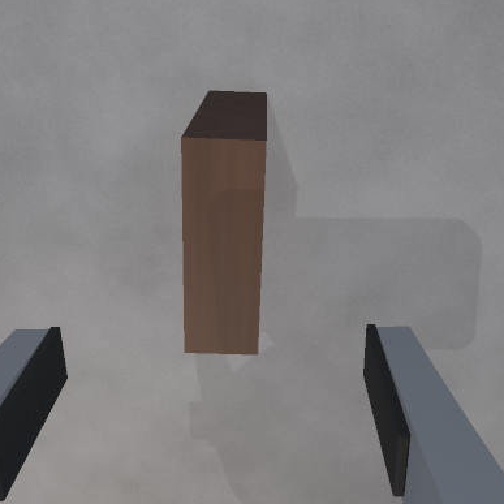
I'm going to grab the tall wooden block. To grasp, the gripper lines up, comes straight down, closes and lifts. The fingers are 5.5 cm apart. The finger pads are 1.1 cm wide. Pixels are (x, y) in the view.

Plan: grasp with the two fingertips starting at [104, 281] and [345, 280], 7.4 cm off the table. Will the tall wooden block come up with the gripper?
No
